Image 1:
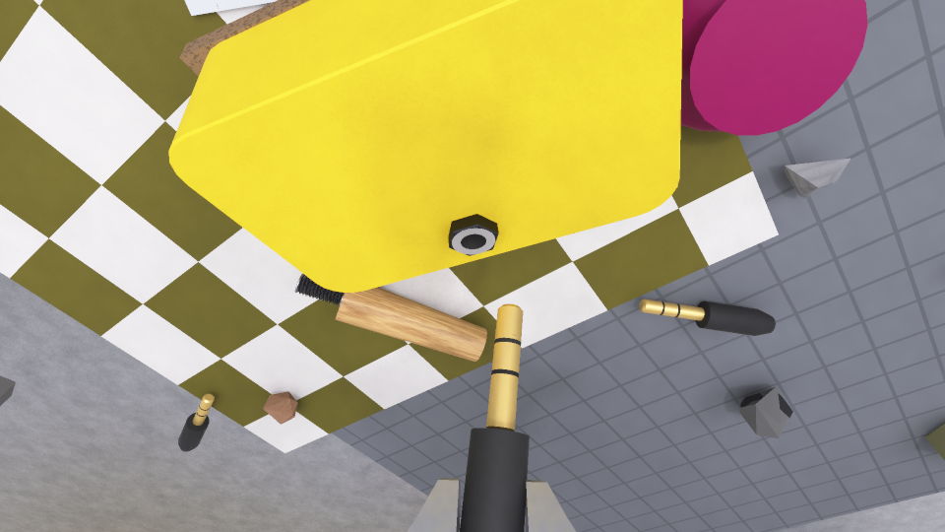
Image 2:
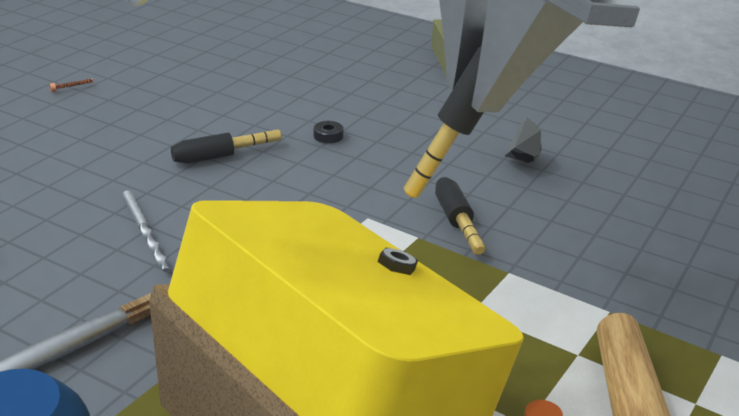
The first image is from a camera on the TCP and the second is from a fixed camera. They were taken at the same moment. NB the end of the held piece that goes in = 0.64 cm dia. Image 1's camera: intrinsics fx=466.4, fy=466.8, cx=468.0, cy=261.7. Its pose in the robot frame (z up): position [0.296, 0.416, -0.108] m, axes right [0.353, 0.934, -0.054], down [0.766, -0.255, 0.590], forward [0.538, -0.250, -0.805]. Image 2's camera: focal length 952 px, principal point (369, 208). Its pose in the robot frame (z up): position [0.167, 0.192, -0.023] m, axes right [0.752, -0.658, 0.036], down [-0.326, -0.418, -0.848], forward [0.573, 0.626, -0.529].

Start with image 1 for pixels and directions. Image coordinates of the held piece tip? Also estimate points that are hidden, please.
(510, 307)
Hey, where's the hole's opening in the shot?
(473, 241)
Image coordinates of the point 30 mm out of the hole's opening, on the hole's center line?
(484, 343)
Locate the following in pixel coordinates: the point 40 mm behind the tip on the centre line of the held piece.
(495, 482)
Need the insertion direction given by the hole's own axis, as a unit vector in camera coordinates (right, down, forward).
[-0.08, -0.83, 0.56]
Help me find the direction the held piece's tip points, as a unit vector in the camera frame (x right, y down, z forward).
[0.12, -0.89, 0.44]
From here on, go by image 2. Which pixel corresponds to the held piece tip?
(410, 194)
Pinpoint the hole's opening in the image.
(399, 255)
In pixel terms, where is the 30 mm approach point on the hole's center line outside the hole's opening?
(427, 177)
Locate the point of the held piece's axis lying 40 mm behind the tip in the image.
(469, 99)
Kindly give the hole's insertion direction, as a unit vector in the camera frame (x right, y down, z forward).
[-0.31, 0.91, 0.29]
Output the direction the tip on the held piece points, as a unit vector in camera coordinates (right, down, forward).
[-0.48, 0.79, 0.38]
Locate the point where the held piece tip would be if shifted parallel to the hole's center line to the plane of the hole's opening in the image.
(391, 246)
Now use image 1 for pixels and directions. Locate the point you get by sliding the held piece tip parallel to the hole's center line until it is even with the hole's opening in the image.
(501, 240)
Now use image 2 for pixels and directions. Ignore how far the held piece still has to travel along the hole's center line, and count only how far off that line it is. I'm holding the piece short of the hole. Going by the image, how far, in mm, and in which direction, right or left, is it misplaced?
3.7 mm, left
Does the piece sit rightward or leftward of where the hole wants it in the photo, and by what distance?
Leftward, 3.7 mm
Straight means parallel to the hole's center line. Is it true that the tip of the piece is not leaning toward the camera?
Yes
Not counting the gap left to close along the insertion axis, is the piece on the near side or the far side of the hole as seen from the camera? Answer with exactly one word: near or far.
far
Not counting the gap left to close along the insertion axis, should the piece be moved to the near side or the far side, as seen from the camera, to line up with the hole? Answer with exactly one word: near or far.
near
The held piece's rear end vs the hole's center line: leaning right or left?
right
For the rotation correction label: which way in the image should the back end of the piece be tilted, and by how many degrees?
Left, 12°
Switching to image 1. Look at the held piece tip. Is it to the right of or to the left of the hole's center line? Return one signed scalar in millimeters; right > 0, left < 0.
7.5
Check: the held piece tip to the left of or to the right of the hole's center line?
right
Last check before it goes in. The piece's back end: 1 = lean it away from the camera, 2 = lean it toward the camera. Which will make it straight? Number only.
2
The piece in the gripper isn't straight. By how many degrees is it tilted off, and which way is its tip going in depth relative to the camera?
6°, tip toward the camera
